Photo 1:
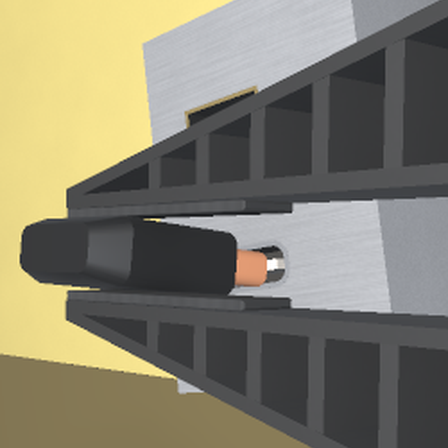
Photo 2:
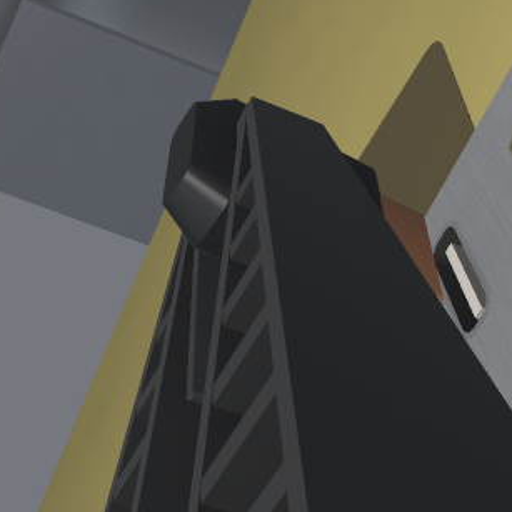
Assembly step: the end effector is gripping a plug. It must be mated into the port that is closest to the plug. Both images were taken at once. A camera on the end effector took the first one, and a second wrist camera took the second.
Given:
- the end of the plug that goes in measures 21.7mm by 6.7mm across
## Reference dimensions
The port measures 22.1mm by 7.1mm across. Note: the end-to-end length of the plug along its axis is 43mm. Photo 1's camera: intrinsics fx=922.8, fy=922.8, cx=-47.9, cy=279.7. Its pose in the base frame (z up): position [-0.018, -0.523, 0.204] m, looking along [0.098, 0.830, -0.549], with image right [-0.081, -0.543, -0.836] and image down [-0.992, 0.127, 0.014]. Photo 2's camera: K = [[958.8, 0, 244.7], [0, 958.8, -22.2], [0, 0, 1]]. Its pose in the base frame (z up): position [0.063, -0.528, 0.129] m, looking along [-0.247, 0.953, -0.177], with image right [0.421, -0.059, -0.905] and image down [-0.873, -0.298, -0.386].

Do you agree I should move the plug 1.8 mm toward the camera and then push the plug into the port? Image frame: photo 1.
No. That move goes the wrong way. Swing the plug's back end 5° down in the image, pivoting on its tip. Roll it 9° counterclockwise, as seen from its back end. Shift the plug 1.8 mm away from the camera. Then slide it straight in.
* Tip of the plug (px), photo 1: (222, 268)
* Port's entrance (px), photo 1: (238, 269)
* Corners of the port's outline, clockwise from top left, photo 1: (195, 260), (282, 243), (286, 280), (198, 293)
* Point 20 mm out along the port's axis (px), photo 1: (169, 270)
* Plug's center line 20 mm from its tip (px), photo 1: (148, 259)
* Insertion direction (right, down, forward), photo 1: [0.84, -0.01, 0.55]
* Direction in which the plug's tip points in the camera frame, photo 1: [0.84, 0.08, 0.54]
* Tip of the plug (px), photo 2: (421, 268)
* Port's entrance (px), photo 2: (458, 276)
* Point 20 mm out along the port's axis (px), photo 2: (346, 233)
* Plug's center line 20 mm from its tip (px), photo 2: (312, 215)
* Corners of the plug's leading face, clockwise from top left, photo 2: (423, 209), (446, 305), (420, 335), (400, 236)
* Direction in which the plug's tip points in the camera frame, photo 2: [0.86, 0.46, 0.20]
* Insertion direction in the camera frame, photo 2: [0.91, 0.39, 0.18]
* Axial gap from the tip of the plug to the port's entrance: 7.1 mm
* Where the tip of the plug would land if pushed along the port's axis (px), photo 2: (461, 283)
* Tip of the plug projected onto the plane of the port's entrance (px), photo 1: (246, 268)
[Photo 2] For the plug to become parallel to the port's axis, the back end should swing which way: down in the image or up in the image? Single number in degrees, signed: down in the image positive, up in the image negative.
5
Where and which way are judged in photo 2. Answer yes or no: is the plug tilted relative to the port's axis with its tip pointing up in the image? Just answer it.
No
